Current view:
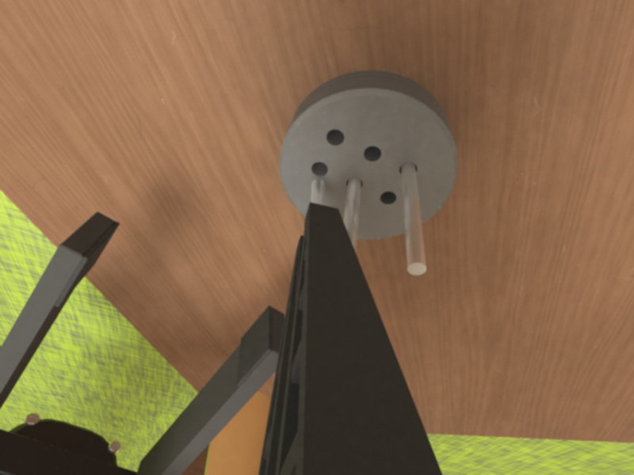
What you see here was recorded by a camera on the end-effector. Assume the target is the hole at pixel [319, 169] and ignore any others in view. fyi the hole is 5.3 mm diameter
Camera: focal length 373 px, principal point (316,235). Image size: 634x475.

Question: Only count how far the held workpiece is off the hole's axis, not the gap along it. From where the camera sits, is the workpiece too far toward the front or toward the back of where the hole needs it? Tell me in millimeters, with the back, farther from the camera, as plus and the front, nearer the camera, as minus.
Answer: +5 mm
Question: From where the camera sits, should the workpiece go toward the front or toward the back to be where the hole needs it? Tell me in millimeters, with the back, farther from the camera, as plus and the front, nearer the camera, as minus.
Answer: -5 mm
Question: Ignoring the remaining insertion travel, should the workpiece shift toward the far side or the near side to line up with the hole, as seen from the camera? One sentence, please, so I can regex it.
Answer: It should shift toward the near side.
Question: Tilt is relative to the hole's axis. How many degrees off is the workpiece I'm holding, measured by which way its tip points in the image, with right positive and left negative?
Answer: -5°
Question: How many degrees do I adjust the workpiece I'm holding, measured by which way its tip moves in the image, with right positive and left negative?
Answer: 5°
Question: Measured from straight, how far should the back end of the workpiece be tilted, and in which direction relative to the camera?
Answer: 12°, away from the camera
